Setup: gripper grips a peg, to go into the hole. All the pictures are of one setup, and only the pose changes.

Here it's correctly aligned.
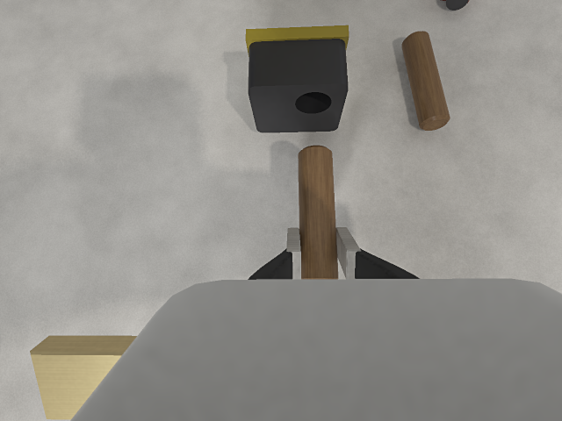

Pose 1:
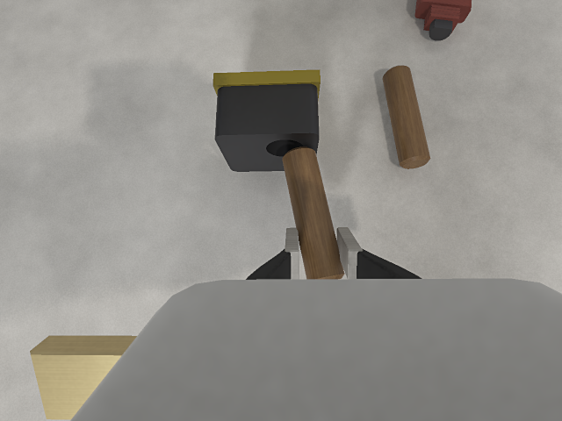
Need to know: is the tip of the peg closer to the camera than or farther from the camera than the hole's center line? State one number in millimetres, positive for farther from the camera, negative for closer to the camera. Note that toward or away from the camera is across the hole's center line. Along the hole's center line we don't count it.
1.0
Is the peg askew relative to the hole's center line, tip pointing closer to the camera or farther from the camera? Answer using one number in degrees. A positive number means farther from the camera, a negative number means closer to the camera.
1

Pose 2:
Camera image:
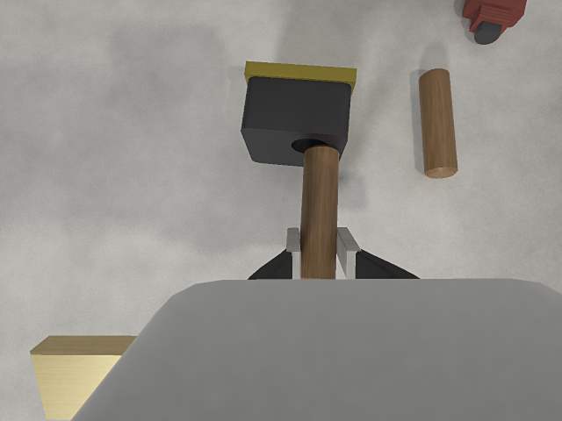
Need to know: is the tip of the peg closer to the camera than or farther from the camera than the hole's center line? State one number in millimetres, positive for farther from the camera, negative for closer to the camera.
2.5
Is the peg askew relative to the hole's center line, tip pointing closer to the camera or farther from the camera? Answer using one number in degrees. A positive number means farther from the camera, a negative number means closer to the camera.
2
